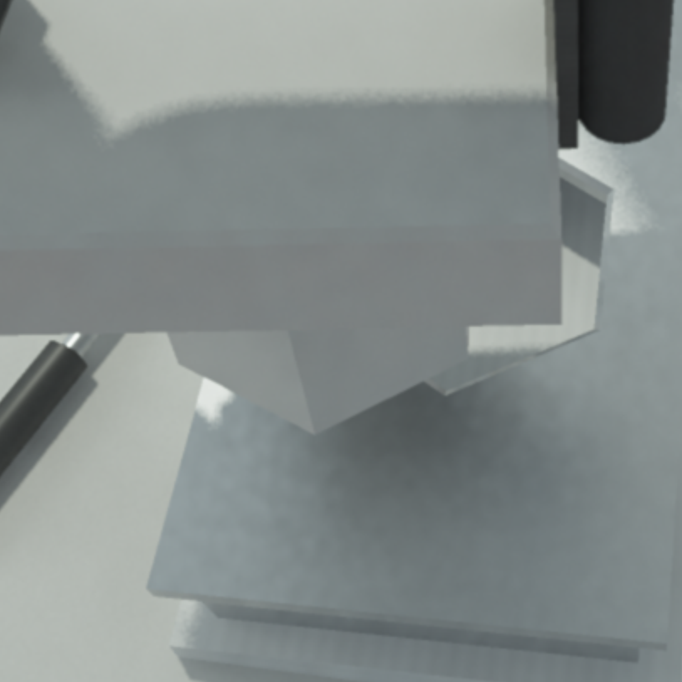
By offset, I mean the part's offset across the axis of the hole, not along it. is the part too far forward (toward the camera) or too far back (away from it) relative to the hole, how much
too far forward, 11 mm
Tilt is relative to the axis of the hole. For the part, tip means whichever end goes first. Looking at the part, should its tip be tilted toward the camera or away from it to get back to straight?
away
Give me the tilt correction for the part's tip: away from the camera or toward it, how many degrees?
Away from the camera, 8°
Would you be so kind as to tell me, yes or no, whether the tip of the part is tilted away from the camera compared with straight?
No
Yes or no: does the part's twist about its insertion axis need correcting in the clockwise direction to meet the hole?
Yes
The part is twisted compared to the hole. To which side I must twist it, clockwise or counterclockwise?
Clockwise
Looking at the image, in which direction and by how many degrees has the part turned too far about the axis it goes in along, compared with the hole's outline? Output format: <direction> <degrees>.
counterclockwise 8
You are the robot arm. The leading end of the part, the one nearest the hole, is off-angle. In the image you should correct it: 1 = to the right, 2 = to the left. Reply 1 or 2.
1
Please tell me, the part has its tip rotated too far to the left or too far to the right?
Too far to the left.
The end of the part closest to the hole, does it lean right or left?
It leans left.
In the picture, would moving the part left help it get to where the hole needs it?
No
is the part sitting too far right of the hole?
no
